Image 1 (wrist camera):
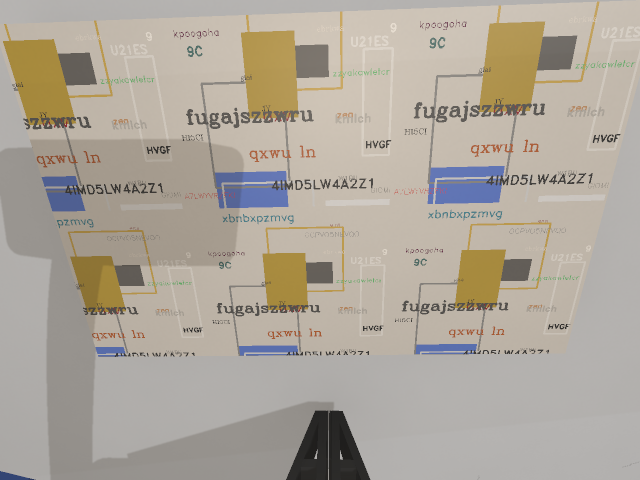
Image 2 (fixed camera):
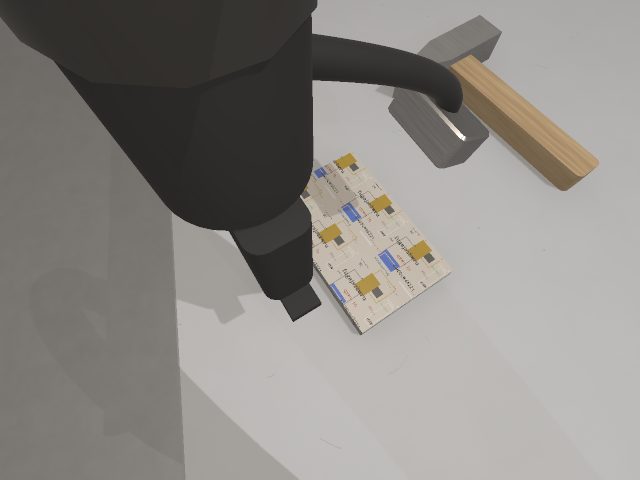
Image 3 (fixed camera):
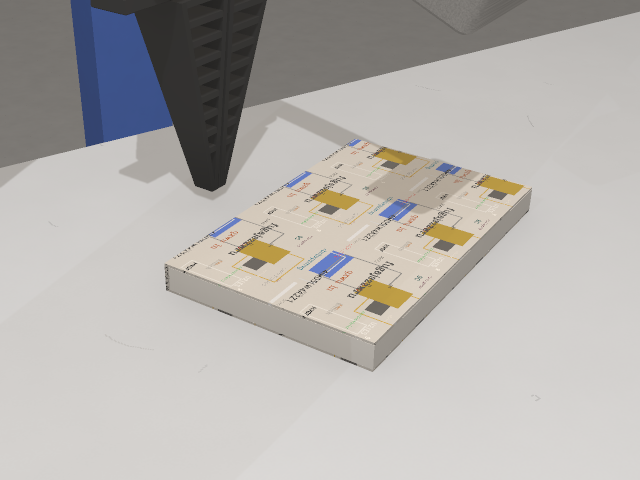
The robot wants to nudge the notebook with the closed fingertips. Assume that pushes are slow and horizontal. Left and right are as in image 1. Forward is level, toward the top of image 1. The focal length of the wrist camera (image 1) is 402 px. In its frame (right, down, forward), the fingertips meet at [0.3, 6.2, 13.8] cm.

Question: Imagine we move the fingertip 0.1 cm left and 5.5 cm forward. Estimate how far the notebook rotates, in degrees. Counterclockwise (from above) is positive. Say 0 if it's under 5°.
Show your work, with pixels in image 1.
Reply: The push goes from [328, 421] to [326, 281].
In image 1, it goes mostly up.
The center of mass is at [323, 206].
The push's line passes through the center of mass.
Pushing up, through the center of mass, slides it with almost no turn.
Answer: 0

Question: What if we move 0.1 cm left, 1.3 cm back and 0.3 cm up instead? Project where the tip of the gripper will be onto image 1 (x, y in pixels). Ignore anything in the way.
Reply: [326, 455]

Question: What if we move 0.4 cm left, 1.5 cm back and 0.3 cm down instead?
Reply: [318, 443]

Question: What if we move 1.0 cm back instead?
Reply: [328, 441]
